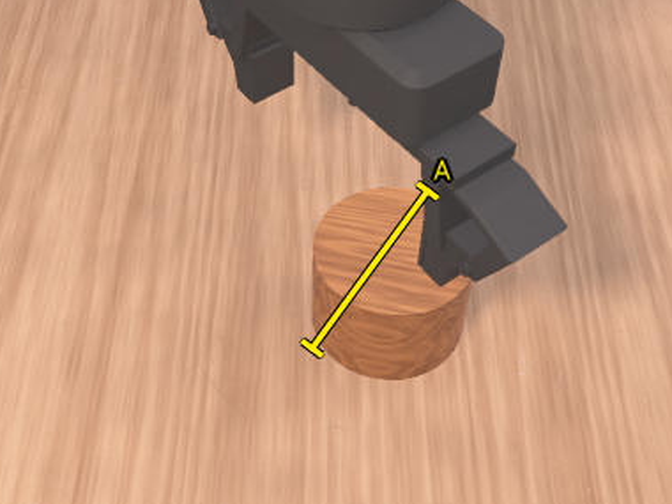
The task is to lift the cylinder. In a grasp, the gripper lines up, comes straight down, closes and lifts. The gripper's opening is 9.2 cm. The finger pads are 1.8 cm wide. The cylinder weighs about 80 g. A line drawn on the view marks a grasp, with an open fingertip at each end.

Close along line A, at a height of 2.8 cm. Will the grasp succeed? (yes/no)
yes
